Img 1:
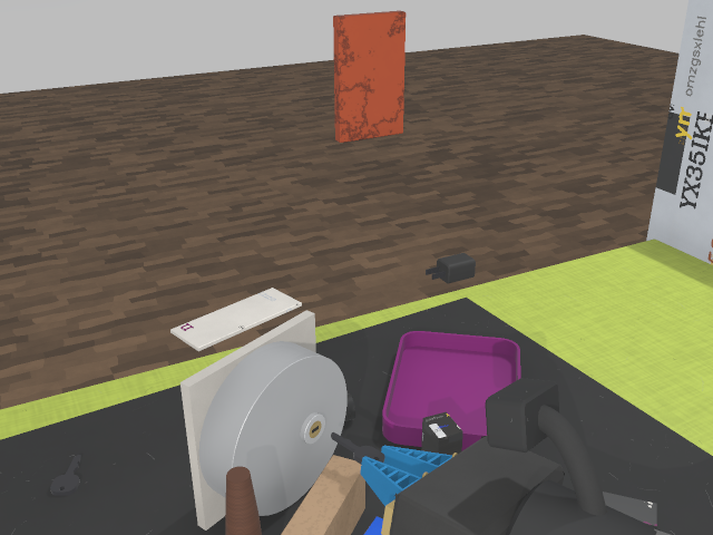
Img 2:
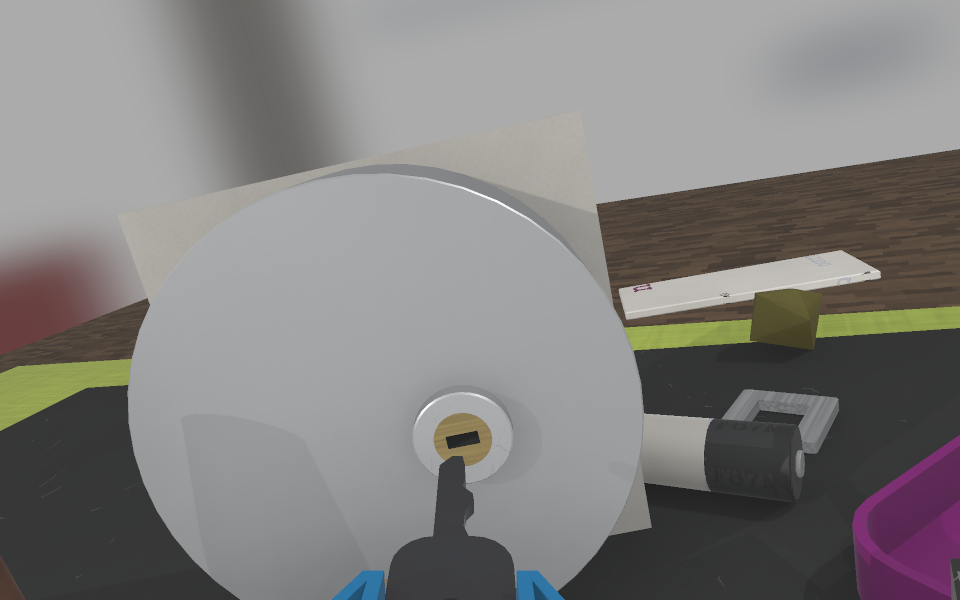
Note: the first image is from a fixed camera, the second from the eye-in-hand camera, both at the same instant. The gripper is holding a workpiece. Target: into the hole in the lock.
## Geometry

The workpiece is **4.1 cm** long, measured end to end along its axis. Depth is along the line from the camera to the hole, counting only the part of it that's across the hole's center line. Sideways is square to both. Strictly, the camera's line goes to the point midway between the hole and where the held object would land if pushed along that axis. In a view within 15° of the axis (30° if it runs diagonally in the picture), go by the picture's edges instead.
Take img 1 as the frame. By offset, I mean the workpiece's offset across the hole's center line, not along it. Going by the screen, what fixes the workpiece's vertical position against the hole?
Bring it lower
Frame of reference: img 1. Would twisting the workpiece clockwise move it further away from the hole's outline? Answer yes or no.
Yes
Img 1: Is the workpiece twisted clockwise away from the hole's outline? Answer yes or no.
Yes
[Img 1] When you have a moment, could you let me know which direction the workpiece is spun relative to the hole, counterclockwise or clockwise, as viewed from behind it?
Clockwise
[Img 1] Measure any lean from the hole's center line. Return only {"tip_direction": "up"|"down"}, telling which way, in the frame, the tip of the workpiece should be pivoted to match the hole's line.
{"tip_direction": "down"}
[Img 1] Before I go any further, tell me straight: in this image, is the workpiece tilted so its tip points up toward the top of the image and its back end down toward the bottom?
Yes
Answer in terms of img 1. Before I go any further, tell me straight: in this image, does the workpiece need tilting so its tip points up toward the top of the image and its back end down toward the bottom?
No
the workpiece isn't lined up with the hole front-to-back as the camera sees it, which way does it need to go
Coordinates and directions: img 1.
back, away from the camera
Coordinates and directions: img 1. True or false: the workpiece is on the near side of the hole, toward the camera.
True
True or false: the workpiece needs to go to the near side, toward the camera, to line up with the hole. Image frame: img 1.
False
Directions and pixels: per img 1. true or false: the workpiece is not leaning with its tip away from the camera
true
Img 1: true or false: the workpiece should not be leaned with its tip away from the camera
false
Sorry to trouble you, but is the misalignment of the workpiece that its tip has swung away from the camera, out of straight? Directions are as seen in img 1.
No
